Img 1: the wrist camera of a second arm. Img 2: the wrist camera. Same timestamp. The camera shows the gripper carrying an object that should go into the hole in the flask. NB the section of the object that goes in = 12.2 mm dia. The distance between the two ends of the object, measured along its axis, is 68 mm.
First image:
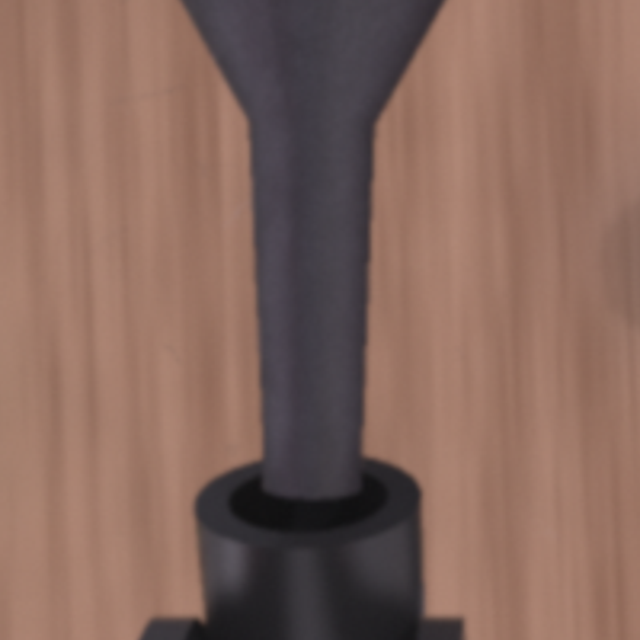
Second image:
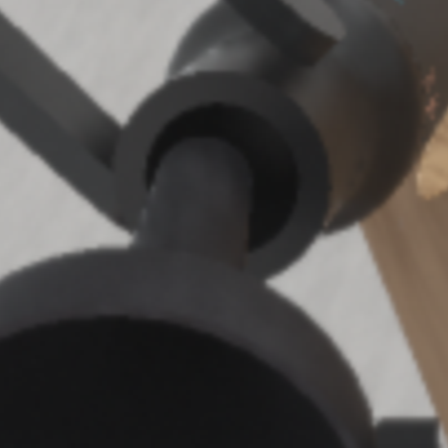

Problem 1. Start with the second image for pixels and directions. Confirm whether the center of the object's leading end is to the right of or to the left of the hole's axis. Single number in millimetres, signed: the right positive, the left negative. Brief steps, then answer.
Tip at (204,180), hole at (221,180)
Gap along the axis ≈ 1.7 mm
Pushed straight in, it lands at (208,177)
Its miss has a component of 12.9 px to the left
Scale that way ≈ 9.43 px/mm
Offset = 12.9 / 9.43 = 1.4 mm
Final answer: -1.4
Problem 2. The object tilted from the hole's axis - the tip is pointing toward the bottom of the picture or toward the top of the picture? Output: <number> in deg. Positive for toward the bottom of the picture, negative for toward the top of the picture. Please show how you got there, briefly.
Tip at (204,180)
50 mm back along its center line: (150,415)
If it were straight, that would be at (60,318)
The difference has a component of 97.0 px toward the bottom of the picture
At about 11.88 px/mm, that's 97.0 / 11.88 = 8.2 mm
Its back end leans asin(8.2 / 50) = 9° that way, so its tip points toward the top of the picture
Final answer: -9
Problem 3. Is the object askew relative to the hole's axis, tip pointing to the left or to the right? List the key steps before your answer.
Tip at (204,180)
50 mm back along its center line: (150,415)
If it were straight, that would be at (60,318)
The difference has a component of 83.1 px to the right
At about 12.08 px/mm, that's 83.1 / 12.08 = 6.9 mm
Its back end leans asin(6.9 / 50) = 8° that way, so its tip points to the left
Final answer: Left
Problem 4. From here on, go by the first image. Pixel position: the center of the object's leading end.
(313,487)
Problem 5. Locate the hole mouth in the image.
(308,497)
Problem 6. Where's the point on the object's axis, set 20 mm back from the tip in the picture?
(312,289)
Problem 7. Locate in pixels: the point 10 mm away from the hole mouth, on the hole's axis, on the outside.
(302,406)
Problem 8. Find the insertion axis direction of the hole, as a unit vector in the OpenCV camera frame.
[0.00, 0.91, 0.41]
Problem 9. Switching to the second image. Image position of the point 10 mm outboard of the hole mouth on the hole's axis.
(198,202)
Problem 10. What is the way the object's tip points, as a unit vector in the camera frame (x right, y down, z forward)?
[0.01, -0.39, 0.92]
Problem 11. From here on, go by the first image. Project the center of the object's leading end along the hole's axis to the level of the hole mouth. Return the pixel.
(314,502)
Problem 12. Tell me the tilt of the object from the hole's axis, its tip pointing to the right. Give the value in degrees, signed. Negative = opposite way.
-3
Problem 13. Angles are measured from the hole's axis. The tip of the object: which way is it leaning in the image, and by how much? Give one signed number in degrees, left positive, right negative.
3°
